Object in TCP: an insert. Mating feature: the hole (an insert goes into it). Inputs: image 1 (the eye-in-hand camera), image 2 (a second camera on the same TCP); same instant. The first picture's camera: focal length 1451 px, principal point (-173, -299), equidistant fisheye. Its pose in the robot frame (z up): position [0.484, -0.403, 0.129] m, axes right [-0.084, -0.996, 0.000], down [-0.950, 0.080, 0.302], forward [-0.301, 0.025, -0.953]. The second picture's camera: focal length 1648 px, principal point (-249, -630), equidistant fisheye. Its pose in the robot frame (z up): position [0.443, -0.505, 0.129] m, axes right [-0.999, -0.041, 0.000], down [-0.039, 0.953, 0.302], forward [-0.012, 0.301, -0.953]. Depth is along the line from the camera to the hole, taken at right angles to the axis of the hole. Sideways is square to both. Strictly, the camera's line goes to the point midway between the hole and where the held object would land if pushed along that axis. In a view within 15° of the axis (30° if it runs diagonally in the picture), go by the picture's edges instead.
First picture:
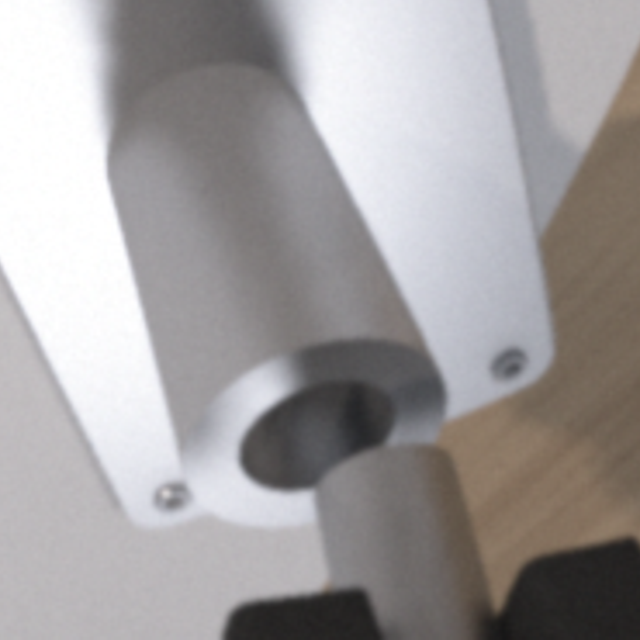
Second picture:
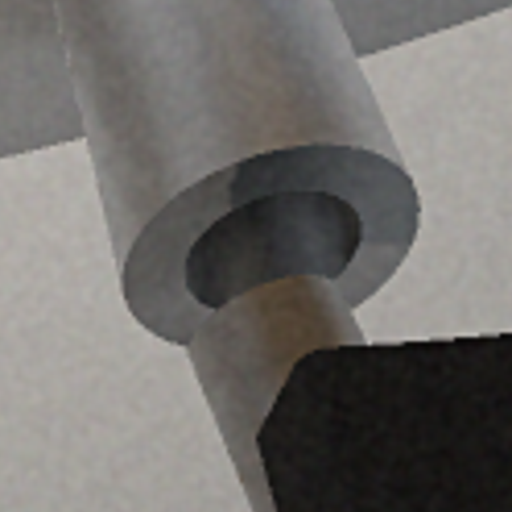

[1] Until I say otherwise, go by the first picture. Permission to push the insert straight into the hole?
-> Not yet. Swing the insert's back end 6° right and 6° closer to the camera, pivoting on its leading end. Shift the insert 3.0 mm left and 1.9 mm farther from the camera. Then push it straight in.
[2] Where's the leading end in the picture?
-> (384, 483)
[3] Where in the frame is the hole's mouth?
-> (317, 438)
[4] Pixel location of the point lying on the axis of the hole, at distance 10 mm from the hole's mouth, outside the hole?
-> (356, 545)
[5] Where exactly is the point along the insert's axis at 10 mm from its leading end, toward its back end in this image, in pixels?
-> (415, 614)
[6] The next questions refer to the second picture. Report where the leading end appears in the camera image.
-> (265, 326)
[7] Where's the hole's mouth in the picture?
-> (273, 254)
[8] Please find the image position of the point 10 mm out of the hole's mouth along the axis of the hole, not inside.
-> (314, 376)
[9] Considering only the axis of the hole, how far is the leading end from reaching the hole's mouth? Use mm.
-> 7.5 mm
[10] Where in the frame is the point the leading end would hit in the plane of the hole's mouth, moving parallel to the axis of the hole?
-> (236, 234)
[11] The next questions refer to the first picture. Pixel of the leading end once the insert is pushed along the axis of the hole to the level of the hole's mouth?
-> (352, 404)
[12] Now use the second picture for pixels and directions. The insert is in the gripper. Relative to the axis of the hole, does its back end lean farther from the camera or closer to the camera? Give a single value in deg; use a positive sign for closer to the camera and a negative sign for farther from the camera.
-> -7
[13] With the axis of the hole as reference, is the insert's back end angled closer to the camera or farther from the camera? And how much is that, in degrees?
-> 7° farther
